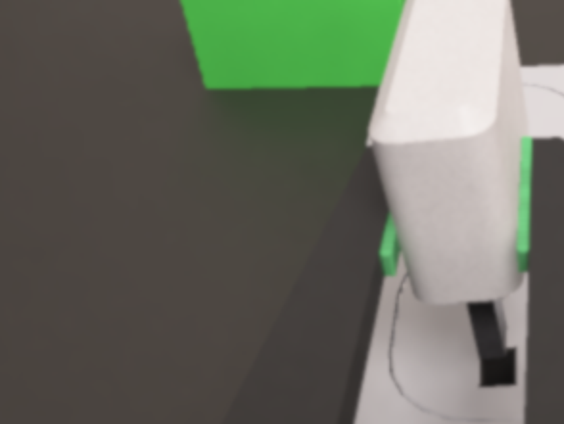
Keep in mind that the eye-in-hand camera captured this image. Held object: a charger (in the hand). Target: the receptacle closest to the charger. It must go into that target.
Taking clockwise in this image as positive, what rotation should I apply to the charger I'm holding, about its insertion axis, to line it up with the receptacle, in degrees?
-2°
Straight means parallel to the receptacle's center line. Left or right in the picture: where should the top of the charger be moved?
Right
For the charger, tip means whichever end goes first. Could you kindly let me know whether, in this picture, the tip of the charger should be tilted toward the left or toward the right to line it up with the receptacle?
The tip should be tilted toward the left.
